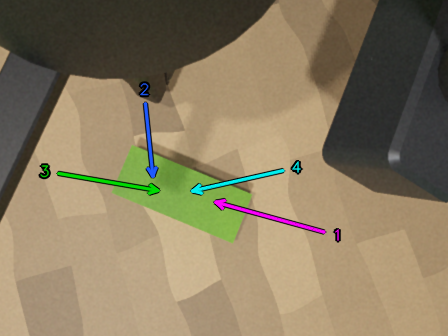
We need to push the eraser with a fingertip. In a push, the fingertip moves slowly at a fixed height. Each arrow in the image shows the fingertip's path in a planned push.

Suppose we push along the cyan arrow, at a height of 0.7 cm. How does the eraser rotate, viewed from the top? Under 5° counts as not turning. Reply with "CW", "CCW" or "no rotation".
CW
